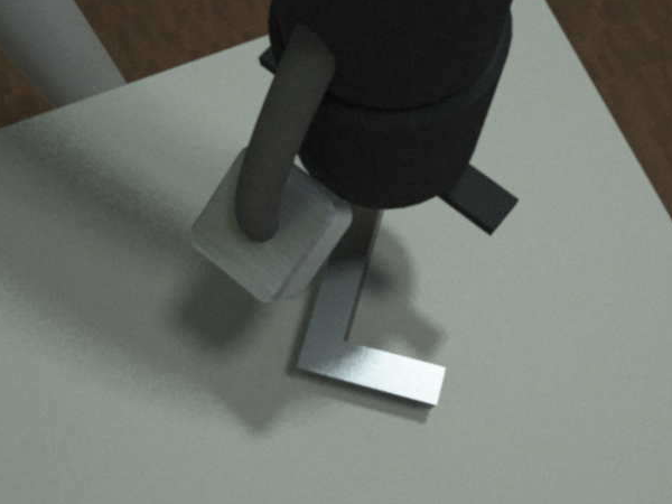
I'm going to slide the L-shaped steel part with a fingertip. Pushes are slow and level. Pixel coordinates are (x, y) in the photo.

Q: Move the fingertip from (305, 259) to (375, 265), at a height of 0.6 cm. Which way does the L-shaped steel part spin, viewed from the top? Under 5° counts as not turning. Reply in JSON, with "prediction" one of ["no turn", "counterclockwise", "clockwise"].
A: {"prediction": "clockwise"}

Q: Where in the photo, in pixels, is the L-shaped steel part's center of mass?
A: (358, 310)
